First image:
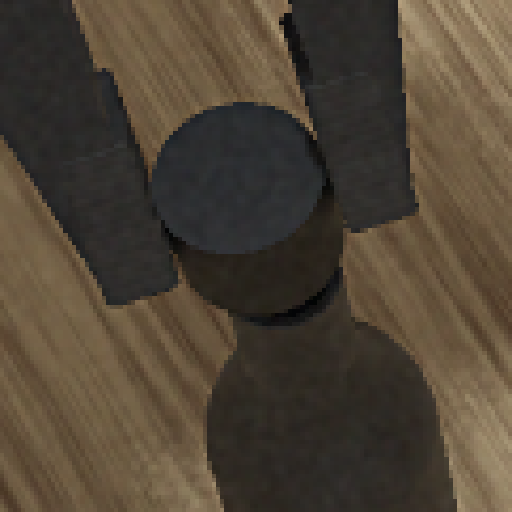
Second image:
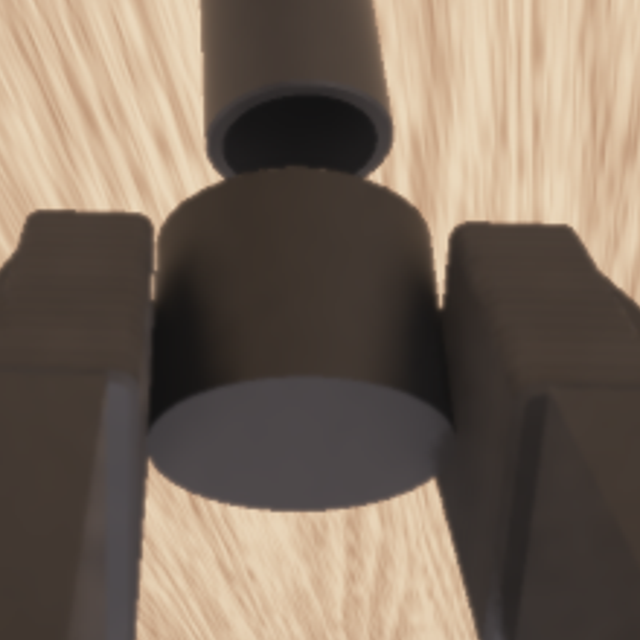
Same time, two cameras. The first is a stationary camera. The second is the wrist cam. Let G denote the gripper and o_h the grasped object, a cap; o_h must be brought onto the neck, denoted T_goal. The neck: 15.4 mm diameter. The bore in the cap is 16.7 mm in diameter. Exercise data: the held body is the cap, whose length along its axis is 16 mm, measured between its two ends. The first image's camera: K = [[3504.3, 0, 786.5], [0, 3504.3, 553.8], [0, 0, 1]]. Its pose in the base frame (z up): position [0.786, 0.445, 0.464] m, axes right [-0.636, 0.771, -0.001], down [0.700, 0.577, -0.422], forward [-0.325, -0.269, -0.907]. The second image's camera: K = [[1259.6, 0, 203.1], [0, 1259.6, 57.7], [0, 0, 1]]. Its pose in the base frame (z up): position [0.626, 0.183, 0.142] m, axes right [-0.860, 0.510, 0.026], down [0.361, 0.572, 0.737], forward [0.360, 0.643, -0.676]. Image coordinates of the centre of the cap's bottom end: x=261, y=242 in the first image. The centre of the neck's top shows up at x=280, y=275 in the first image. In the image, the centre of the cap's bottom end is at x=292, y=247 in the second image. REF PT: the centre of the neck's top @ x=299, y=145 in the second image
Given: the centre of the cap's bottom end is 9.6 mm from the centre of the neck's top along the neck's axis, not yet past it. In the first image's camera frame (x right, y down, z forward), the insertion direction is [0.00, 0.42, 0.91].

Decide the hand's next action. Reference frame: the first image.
Tilt the cap's back end 2° right, pivoting on its leading end. Move the cap 1.2 mm right. Then slide it straight on.
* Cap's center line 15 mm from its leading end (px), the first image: x=239, y=181
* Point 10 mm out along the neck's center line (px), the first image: x=269, y=235
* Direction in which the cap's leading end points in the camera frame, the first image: [0.04, 0.40, 0.92]
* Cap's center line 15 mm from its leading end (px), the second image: x=299, y=434
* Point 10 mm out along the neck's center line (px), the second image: x=310, y=249
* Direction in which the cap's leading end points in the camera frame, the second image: [0.02, -0.74, 0.67]
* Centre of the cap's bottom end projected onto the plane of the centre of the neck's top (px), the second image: x=284, y=148
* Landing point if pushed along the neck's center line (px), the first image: x=271, y=280
